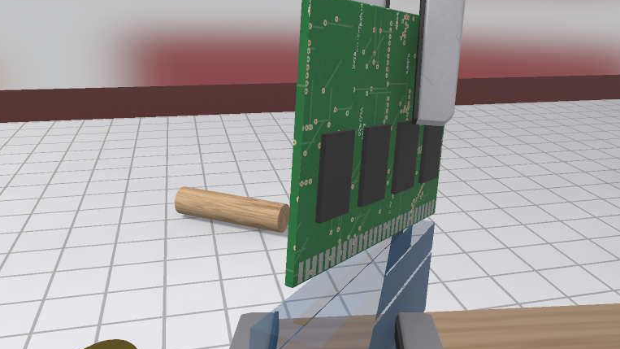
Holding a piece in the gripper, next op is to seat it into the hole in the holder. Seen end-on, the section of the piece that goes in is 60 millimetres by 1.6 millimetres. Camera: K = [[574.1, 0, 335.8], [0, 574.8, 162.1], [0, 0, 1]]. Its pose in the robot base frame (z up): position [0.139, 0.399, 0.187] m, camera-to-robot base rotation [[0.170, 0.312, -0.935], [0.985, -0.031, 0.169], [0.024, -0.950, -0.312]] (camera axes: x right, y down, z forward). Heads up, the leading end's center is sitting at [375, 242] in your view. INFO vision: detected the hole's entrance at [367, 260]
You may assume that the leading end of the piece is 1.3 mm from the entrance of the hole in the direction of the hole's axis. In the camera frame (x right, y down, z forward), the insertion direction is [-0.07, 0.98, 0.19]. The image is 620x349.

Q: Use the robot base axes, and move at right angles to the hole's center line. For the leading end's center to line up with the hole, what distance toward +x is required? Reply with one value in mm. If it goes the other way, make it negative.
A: +7
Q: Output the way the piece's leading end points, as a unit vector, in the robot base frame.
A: [0.11, -0.07, -0.99]
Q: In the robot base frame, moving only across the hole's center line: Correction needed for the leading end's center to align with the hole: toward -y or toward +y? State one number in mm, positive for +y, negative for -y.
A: -3
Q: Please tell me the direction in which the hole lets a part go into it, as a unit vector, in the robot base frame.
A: [0.11, -0.07, -0.99]
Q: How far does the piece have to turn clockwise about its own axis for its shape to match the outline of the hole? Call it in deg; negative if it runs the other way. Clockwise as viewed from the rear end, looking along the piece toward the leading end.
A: -9
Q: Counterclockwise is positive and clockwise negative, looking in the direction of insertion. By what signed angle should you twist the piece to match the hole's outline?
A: +9°
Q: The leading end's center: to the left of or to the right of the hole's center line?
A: Right
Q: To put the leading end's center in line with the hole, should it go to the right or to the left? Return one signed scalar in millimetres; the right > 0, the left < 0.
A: -1
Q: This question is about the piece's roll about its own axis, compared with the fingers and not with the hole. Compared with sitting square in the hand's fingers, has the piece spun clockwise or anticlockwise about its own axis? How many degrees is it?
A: Clockwise, 27°
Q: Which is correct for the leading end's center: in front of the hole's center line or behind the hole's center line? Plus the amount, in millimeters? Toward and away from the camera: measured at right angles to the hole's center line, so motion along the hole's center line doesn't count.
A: Behind, 8 mm
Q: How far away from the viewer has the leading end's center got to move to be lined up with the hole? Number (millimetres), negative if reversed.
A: -8
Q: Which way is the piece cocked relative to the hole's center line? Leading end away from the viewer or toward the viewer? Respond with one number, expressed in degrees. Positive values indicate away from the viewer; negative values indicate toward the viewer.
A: 0
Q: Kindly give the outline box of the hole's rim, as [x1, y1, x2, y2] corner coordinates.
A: [293, 222, 412, 325]
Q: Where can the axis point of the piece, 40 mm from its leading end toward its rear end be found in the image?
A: [393, 44]
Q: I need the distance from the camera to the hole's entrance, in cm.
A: 11.3 cm
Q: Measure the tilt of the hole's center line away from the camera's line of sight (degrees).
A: 69°
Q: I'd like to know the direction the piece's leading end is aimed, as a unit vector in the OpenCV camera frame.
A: [-0.07, 0.98, 0.19]
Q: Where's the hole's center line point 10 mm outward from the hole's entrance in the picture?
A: [371, 211]
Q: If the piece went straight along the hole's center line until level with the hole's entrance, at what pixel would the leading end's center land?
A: [374, 248]
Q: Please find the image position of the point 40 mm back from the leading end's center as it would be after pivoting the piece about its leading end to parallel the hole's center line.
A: [393, 44]
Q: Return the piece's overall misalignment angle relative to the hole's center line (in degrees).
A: 0°
